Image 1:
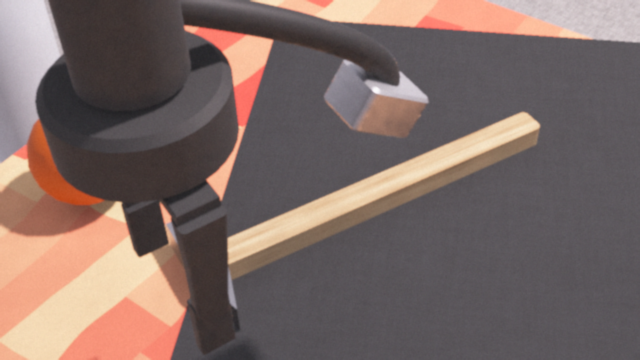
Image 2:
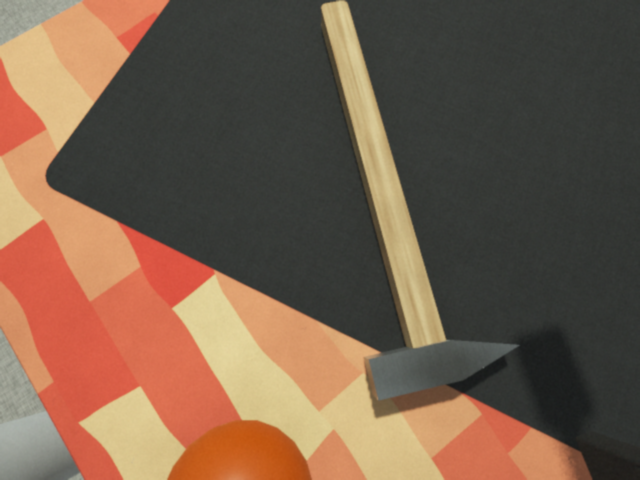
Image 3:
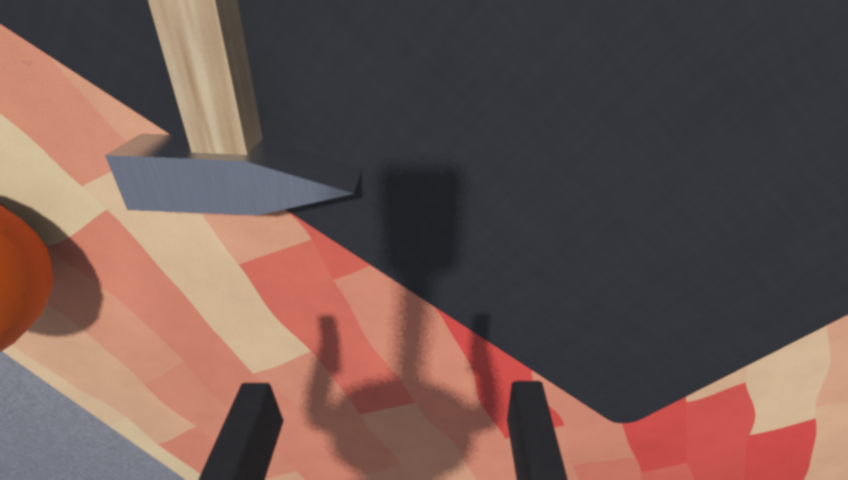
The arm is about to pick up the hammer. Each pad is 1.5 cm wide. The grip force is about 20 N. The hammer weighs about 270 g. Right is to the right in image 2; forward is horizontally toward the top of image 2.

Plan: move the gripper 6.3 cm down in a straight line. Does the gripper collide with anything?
No
